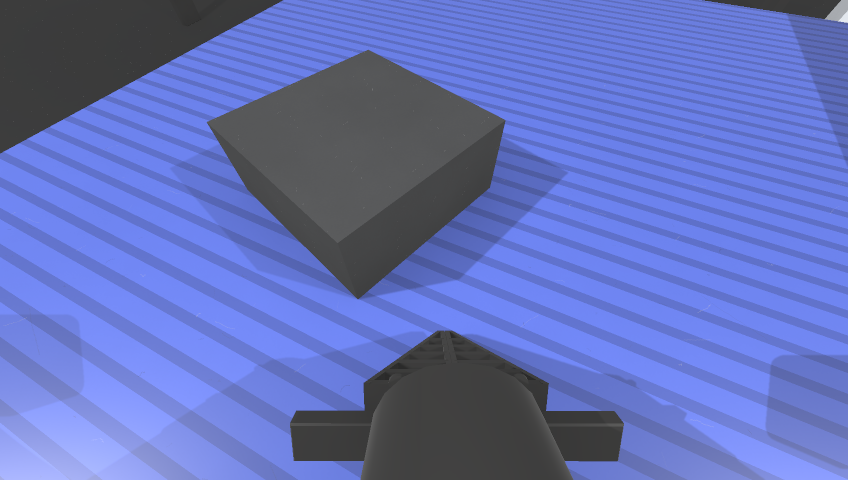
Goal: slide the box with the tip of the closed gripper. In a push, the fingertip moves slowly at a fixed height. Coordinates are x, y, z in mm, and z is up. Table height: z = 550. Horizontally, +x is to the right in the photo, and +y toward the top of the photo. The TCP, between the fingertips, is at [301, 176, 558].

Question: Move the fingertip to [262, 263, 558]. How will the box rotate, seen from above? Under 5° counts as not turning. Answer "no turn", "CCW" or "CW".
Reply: no turn
